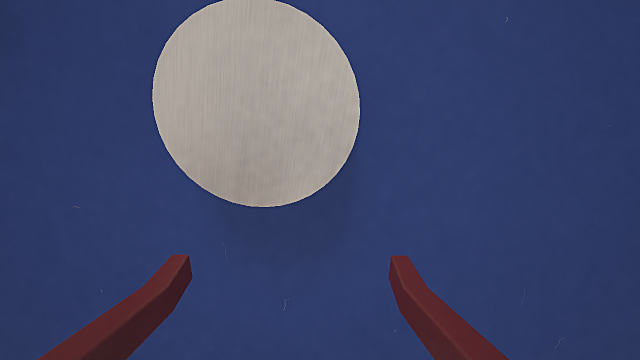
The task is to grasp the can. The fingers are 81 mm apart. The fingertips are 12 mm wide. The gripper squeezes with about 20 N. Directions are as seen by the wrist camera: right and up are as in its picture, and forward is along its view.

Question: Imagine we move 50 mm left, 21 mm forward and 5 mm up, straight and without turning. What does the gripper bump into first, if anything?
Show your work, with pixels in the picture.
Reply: Path of the gripper's tip: [290, 267] to [190, 244]
Height above the table: 59 mm to 37 mm
Nothing is in the way.
Answer: Nothing

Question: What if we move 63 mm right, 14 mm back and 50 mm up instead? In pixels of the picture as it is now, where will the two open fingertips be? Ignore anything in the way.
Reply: [348, 138] and [568, 140]

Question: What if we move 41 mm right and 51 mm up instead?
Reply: [290, 142] and [488, 144]

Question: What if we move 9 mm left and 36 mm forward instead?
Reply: [203, 247] and [357, 248]

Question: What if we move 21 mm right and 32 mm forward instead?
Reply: [257, 249] and [415, 250]
